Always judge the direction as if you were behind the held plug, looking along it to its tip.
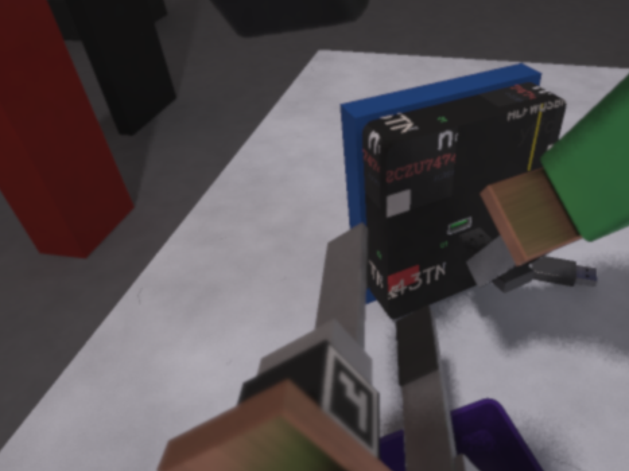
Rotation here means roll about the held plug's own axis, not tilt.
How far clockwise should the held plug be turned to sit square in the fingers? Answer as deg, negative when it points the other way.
0

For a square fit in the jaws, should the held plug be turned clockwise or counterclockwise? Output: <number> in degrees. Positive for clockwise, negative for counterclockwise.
0
